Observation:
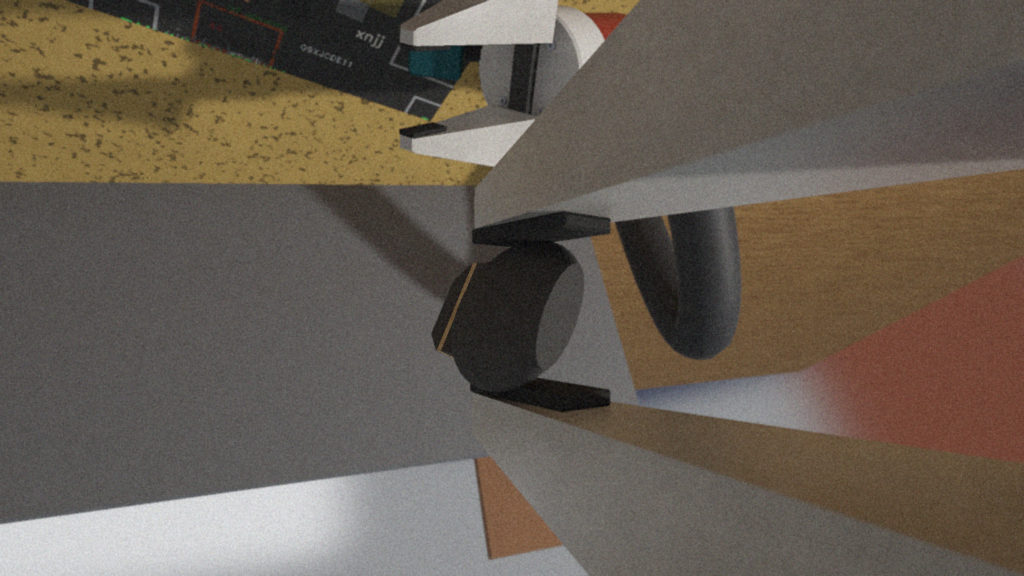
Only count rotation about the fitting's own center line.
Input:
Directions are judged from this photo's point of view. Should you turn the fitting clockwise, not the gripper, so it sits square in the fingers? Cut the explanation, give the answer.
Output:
no

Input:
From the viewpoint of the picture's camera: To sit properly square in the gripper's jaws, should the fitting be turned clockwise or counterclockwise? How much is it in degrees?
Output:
counterclockwise, 24°

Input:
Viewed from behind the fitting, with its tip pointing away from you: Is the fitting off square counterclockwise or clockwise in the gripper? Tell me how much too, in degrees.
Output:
clockwise, 24°

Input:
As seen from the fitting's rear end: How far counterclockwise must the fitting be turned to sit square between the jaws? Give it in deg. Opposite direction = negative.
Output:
24
